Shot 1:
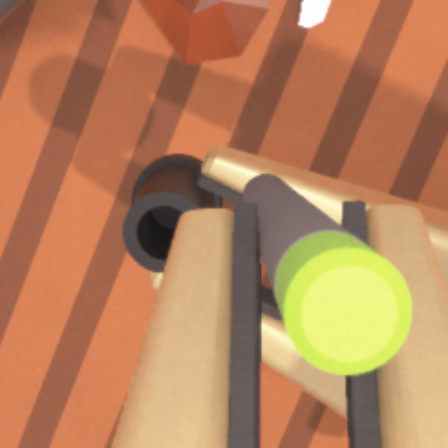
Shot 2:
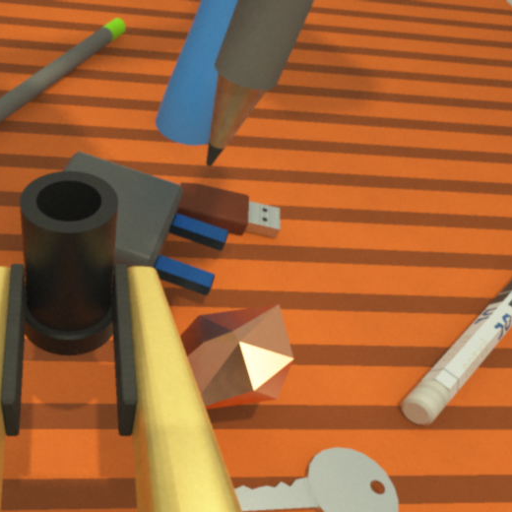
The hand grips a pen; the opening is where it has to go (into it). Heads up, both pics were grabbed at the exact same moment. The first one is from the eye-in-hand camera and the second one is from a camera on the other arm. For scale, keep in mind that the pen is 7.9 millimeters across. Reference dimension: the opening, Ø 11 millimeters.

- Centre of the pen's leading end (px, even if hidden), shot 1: (262, 193)
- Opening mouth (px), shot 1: (164, 233)
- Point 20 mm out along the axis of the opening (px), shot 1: (153, 262)
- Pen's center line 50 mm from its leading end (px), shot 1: (276, 212)
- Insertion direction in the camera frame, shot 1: [0.04, -0.30, 0.95]
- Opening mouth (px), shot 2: (68, 200)
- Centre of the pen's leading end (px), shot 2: (208, 164)
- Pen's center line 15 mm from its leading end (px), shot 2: (251, 60)
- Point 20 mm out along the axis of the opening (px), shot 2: (68, 90)
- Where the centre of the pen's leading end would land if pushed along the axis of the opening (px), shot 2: (192, 249)
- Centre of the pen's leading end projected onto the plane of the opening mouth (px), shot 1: (264, 174)
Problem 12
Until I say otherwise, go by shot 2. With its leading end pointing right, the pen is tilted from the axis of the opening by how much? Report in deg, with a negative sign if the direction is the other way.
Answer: -10.4
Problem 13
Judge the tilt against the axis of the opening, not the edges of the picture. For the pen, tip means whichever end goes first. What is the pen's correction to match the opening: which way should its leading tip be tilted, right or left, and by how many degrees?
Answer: Right, 10.4 degrees
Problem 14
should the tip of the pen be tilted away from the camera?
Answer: yes
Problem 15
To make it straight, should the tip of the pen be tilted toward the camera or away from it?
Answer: The tip should be tilted 2.6° away from the camera.
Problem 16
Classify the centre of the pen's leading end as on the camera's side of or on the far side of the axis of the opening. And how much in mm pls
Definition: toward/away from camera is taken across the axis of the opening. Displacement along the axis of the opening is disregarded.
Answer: Camera's side, 9.7 mm
